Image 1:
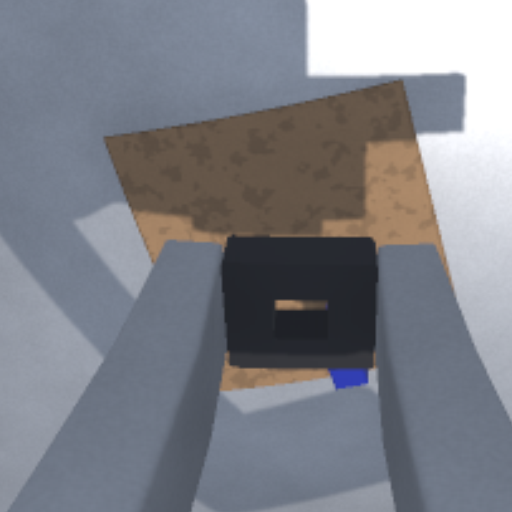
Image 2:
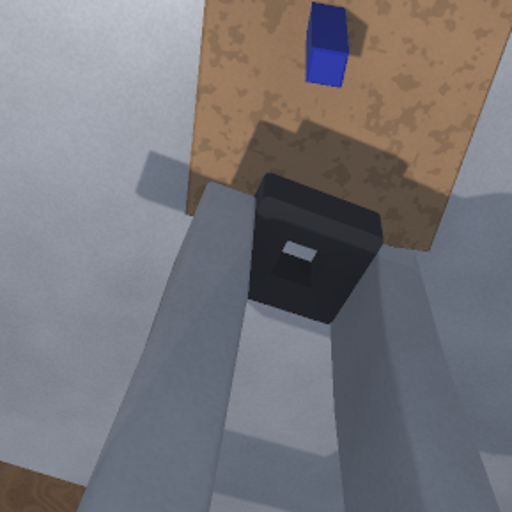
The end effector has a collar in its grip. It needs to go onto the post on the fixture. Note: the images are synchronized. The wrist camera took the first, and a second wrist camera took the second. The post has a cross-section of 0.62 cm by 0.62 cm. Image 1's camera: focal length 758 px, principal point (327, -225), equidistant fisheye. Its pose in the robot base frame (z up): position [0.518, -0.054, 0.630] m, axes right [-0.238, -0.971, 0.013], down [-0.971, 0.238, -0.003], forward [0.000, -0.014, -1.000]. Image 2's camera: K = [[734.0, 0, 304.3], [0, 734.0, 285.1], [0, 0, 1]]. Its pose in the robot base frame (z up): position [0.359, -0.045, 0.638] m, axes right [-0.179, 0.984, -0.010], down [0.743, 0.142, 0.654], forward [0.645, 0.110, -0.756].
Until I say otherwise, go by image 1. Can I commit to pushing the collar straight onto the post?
No. Twist the collar 14° counterclockwise, as seen from its back end. Shift the collar 7.6 mm right and 29.0 mm away from the camera. Then push it straight on.
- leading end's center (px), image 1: (301, 290)
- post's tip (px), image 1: (348, 377)
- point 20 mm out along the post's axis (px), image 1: (352, 454)
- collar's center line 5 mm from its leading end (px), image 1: (300, 309)
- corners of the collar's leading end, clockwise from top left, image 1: (226, 233), (375, 235), (371, 339), (233, 337)
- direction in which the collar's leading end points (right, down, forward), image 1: [0.00, 0.00, 1.00]
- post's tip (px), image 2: (326, 68)
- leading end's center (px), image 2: (300, 238)
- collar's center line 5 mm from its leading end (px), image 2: (299, 255)
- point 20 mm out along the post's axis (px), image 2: (328, 127)
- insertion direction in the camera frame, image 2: [0.01, -0.65, 0.76]
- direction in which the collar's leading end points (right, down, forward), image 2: [0.00, -0.66, 0.75]
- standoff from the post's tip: 7.7 mm
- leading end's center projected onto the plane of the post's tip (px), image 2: (300, 214)
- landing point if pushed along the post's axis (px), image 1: (302, 263)
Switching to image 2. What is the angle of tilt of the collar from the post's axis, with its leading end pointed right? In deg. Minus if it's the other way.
-1
